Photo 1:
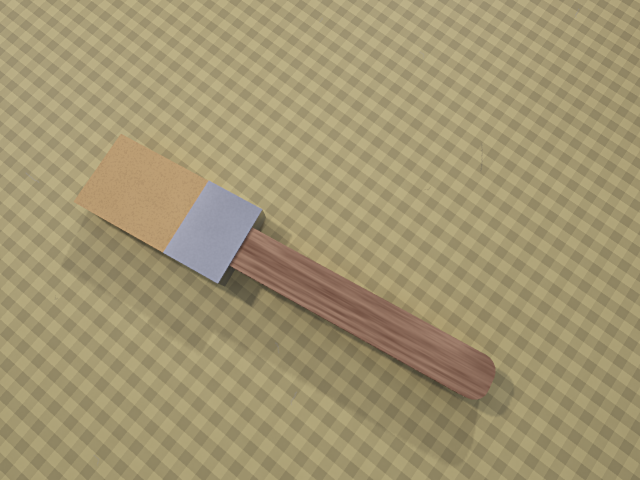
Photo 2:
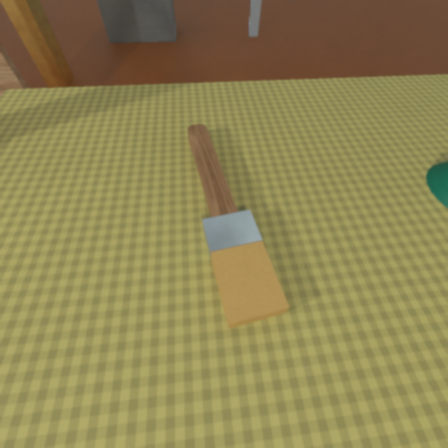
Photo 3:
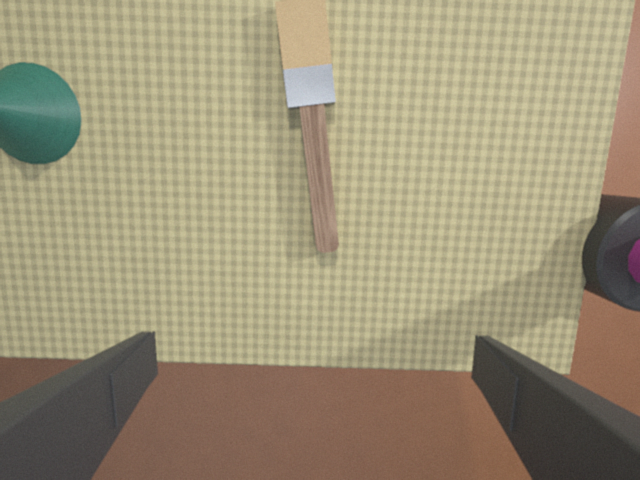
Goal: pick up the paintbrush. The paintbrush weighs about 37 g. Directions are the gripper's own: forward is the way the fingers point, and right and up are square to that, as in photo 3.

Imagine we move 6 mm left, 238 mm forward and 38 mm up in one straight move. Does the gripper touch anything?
Yes

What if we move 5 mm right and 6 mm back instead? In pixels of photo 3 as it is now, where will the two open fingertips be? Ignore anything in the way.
(165, 361) and (496, 365)

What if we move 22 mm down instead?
(161, 411) and (467, 415)
